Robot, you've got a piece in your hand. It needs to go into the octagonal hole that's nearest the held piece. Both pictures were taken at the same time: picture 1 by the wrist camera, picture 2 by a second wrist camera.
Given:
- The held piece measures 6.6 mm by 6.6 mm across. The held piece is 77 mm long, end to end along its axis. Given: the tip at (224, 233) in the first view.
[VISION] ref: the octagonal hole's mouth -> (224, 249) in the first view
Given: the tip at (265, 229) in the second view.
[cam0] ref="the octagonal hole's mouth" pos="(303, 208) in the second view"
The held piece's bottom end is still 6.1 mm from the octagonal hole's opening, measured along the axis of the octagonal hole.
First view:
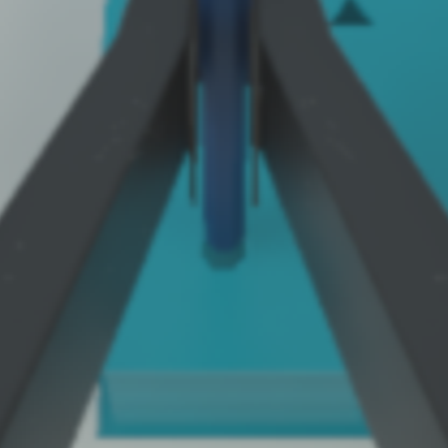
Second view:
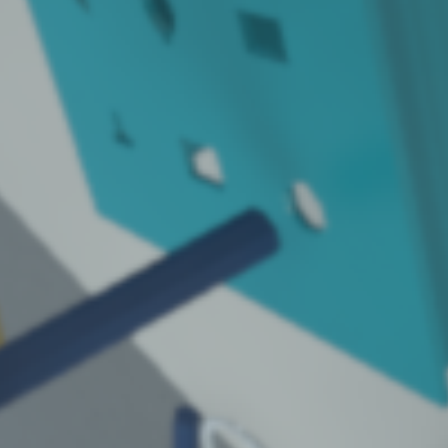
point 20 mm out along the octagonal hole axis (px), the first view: (224, 194)
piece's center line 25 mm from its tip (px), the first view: (224, 160)
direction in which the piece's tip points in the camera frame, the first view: [0.00, 0.61, 0.80]
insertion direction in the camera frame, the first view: [0.00, 0.61, 0.80]
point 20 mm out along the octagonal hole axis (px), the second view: (175, 280)
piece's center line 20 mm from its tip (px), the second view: (135, 302)
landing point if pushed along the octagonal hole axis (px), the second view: (303, 208)
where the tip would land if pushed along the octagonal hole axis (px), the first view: (224, 249)
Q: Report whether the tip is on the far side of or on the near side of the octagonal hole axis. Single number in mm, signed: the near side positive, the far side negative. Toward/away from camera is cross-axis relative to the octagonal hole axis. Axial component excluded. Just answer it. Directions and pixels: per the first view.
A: 0.0
